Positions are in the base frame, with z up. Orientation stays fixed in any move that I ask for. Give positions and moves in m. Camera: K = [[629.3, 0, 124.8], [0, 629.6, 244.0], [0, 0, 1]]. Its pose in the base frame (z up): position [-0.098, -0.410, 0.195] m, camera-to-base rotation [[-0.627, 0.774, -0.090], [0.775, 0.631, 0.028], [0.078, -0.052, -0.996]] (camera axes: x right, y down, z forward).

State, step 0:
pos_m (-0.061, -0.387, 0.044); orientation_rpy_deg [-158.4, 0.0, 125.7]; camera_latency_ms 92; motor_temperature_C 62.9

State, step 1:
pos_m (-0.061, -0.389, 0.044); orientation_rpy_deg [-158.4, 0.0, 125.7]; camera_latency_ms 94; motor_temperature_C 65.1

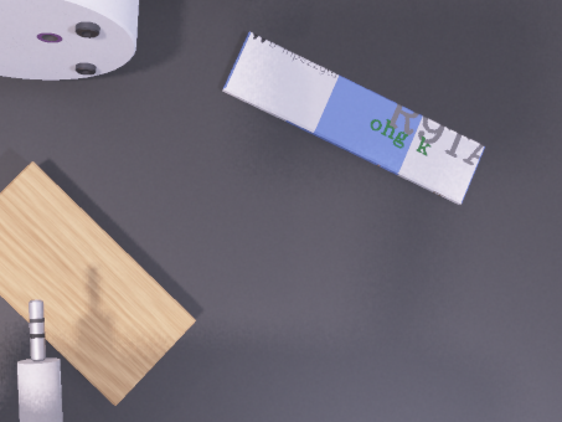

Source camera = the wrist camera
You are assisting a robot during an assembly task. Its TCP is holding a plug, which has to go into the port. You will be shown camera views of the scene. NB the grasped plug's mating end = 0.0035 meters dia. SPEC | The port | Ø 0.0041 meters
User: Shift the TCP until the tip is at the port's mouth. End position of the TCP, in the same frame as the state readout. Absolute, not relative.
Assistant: (-0.112, -0.427, 0.039)
